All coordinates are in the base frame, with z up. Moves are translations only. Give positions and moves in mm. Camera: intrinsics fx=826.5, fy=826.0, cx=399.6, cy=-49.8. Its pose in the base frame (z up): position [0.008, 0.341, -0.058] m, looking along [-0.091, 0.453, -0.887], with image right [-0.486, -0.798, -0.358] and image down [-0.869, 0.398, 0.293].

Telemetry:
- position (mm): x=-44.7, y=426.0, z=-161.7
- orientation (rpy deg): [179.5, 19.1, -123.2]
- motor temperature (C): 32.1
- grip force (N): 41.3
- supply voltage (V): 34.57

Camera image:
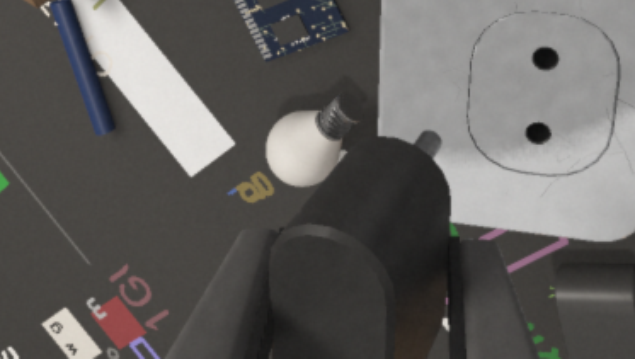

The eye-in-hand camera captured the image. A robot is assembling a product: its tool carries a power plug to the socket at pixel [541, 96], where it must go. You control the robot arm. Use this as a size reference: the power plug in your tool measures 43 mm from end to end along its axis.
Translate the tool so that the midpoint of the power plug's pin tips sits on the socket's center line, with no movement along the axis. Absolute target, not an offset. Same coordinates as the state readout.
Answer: x=-55.5, y=409.1, z=-165.7
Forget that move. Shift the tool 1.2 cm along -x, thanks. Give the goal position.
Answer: x=-56.7, y=426.0, z=-161.7
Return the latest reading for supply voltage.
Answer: 34.57 V
